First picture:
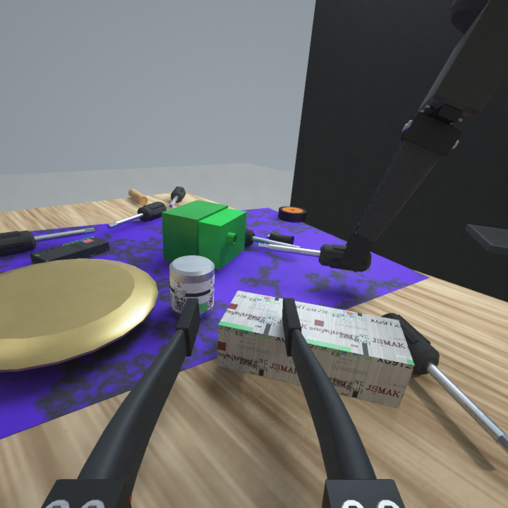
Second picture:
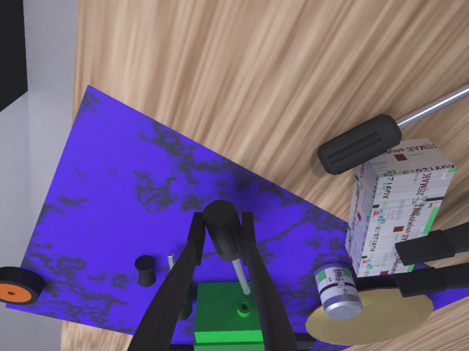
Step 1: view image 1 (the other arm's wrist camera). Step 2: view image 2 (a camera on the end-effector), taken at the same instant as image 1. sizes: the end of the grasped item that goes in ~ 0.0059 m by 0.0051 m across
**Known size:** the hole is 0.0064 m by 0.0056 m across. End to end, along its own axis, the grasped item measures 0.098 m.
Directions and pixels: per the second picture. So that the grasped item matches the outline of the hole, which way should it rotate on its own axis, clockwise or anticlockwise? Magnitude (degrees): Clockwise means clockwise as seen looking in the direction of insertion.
Can't tell exactly from this view: probably between 3° anticlockwise and 38° anticlockwise. I'd look again from closer, or from another side.
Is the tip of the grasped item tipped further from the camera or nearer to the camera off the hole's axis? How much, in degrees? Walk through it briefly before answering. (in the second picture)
Tip at (247, 291)
50 mm back along its center line: (234, 255)
If it were straight, that would be at (249, 254)
The difference has a component of 1.5 px nearer to the camera
At about 1.25 px/mm, that's 1.5 / 1.25 = 1.2 mm
Its rear end leans asin(1.2 / 50) = 1° that way, so its tip points further from the camera
Answer: further, 1°
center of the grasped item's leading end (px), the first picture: (258, 245)
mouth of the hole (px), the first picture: (235, 240)
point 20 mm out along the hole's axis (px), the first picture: (254, 244)
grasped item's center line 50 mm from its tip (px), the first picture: (313, 253)
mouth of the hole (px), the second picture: (244, 306)
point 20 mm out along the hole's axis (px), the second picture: (245, 294)
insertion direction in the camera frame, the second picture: [0.00, 0.77, 0.64]
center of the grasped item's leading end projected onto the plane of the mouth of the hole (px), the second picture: (246, 306)
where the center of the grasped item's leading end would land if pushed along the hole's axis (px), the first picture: (234, 240)
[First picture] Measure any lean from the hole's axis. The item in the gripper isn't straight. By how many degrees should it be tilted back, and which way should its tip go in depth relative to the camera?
11°, tip away from the camera
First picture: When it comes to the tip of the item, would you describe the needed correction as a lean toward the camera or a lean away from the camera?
Away
